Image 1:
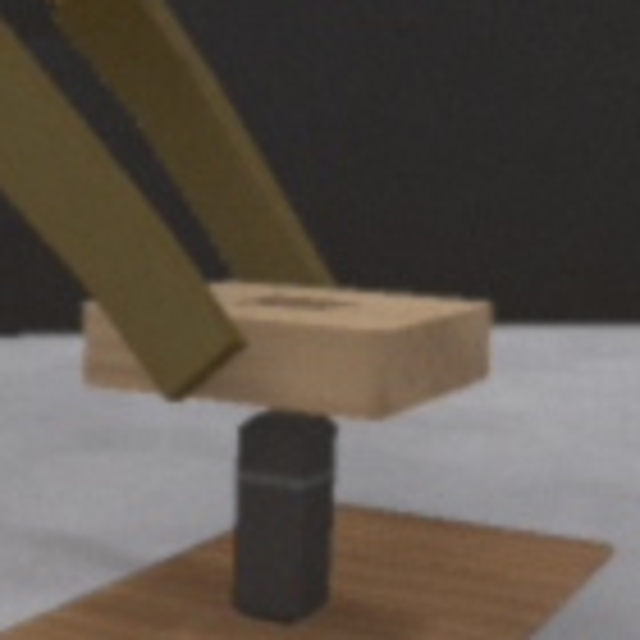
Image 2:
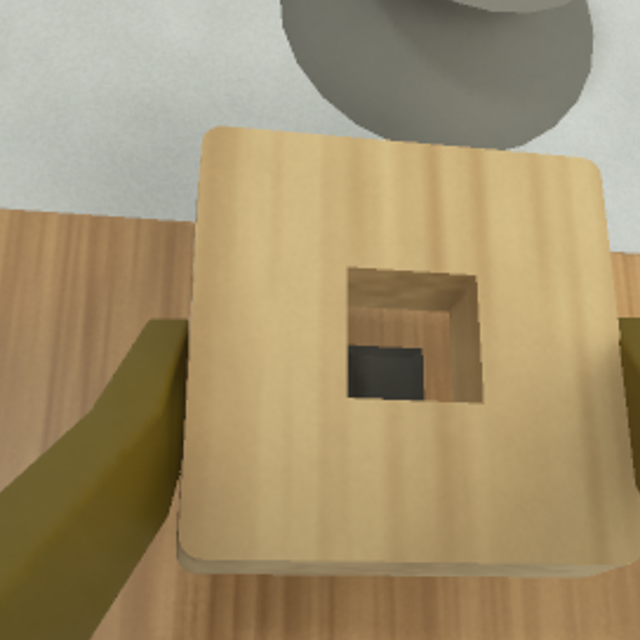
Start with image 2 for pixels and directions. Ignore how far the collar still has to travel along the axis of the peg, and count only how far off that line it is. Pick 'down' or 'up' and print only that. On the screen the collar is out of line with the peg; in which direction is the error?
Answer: up
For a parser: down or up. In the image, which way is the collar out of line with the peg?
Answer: up
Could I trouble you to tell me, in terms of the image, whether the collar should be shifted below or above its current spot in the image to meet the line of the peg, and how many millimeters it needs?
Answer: Below, 0.8 mm
